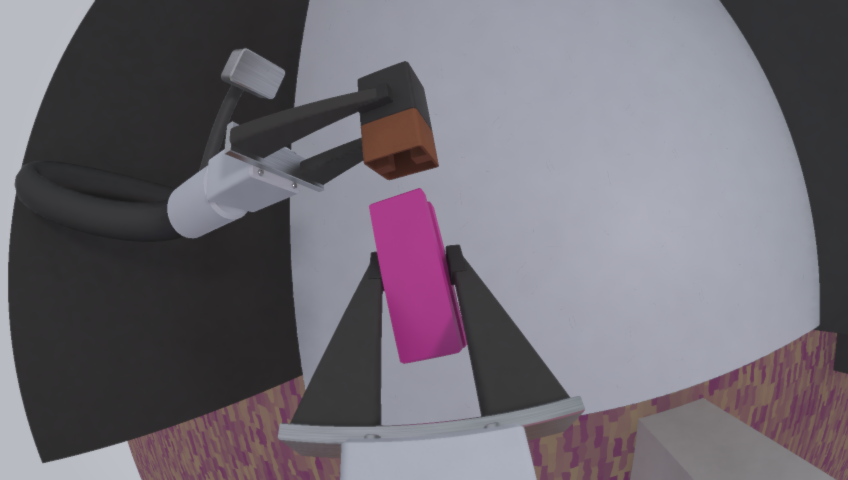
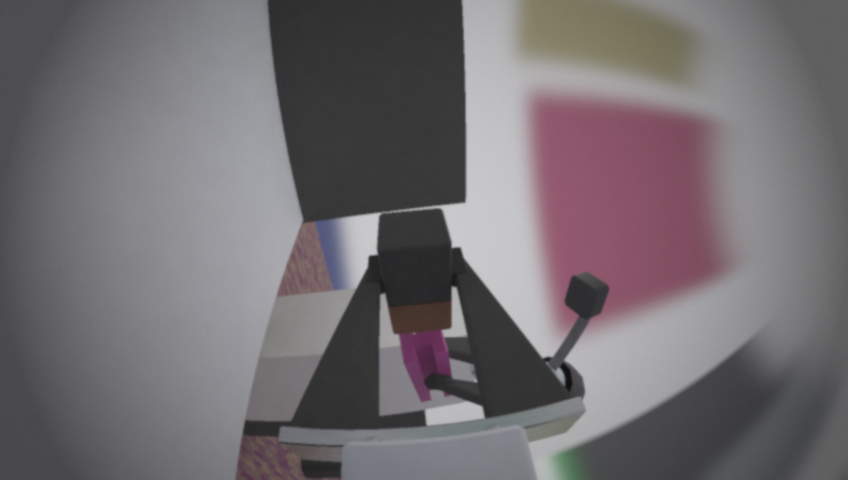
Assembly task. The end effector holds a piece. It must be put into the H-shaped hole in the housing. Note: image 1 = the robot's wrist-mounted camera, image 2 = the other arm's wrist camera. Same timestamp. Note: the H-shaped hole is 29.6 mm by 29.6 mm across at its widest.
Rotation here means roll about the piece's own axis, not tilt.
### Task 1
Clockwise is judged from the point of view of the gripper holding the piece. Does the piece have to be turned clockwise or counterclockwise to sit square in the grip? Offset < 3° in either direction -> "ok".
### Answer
Clockwise
